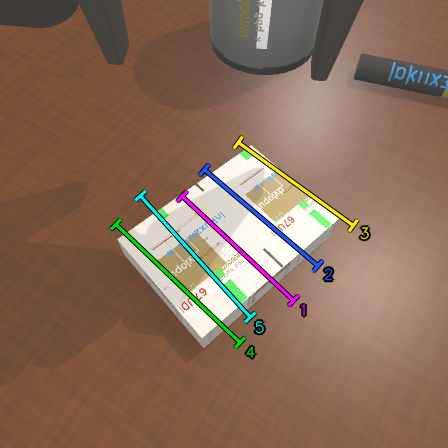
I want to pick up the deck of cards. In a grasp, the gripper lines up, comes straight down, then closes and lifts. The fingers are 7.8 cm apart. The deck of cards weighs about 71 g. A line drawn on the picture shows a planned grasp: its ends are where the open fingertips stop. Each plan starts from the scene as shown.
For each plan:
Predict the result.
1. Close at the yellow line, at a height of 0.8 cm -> It slips out of the fingers as they lift.
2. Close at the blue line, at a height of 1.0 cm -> It's held firmly, and lifts cleanly.
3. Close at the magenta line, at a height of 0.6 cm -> It's held firmly, and lifts cleanly.
